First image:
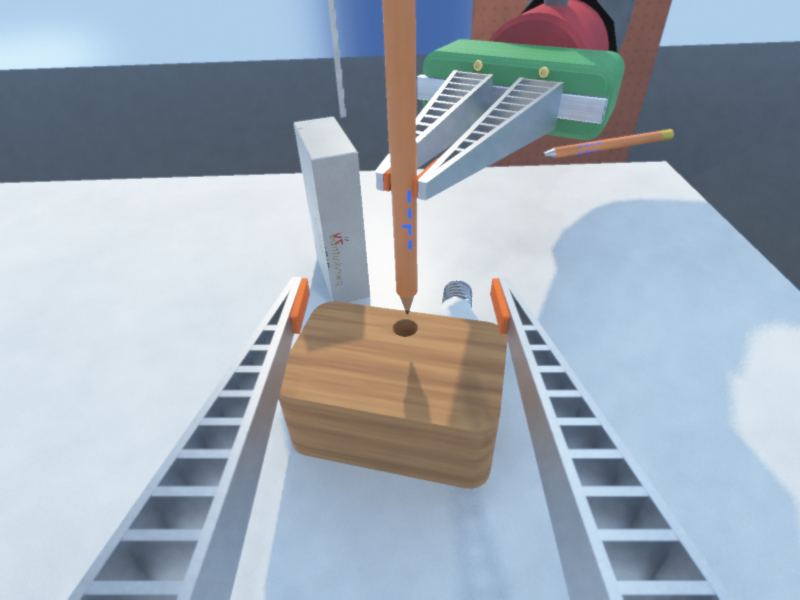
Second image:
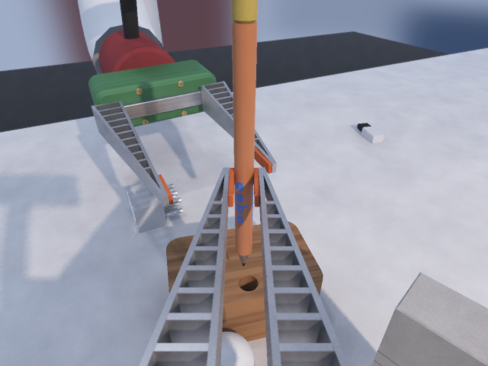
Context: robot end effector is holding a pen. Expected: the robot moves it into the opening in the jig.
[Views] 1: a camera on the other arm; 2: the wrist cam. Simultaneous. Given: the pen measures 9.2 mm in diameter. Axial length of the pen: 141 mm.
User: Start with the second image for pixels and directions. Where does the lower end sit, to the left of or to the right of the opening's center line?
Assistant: Left

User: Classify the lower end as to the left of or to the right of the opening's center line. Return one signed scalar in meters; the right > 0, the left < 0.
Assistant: -0.0028

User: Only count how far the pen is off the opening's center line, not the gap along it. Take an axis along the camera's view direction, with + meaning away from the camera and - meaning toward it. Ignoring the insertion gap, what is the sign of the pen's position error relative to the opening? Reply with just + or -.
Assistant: +

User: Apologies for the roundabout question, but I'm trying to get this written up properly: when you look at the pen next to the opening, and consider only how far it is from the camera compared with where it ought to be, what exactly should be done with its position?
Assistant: Move it closer to the camera

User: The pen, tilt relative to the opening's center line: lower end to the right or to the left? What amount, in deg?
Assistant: 0°
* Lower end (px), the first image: [407, 314]
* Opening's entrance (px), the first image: [405, 327]
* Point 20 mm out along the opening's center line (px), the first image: [404, 293]
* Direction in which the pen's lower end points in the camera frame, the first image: [0.03, 0.77, 0.64]
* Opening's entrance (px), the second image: [248, 283]
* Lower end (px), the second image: [243, 265]
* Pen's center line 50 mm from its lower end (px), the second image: [243, 195]
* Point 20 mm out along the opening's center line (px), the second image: [248, 259]
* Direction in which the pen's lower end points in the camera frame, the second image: [0.00, 0.83, 0.56]
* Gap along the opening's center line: 0.0116 m
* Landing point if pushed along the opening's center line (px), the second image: [243, 279]
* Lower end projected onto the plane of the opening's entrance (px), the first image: [408, 333]
